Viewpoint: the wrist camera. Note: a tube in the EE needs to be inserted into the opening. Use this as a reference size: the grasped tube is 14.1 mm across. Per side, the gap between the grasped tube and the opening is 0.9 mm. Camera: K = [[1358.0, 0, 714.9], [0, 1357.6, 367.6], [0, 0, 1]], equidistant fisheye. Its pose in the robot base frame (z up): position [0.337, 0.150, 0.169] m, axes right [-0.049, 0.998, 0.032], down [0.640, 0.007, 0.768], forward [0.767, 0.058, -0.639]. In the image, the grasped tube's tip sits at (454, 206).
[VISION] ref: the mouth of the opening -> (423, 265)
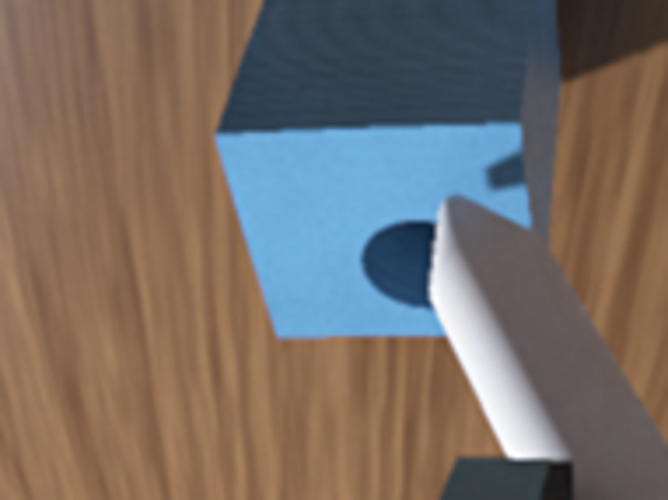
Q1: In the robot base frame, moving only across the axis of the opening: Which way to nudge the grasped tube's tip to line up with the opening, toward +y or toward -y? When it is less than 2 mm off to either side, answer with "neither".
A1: -y

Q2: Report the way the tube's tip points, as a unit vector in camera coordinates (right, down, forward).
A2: [-0.45, -0.68, 0.58]

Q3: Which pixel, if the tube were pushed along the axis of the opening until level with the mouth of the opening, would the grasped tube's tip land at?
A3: (456, 193)

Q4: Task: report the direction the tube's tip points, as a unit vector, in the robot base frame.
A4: [0.03, -0.42, -0.91]

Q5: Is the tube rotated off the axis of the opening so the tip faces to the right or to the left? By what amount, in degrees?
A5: Left, 24 degrees

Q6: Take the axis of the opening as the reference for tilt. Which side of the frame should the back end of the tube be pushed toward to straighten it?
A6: Left

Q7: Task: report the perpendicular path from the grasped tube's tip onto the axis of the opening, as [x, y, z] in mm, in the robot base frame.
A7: [12.2, -5.2, 0.0]

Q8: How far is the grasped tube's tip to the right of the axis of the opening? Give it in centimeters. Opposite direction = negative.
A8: 0.26

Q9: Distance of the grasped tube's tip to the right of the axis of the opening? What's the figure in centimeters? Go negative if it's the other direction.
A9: 0.26

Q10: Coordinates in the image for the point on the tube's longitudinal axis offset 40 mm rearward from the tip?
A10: (588, 454)

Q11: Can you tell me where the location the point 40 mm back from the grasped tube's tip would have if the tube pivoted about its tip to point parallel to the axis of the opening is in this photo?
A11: (416, 491)

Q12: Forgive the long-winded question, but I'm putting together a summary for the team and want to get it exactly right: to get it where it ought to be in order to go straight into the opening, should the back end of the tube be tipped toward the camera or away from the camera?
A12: Away

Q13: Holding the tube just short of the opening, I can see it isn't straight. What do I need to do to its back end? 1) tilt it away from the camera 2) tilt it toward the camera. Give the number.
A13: 1

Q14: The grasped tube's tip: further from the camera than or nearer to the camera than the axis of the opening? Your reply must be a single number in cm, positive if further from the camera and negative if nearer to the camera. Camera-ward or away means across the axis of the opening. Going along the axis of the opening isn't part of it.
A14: -1.30

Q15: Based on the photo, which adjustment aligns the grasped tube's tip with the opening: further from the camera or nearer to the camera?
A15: Further
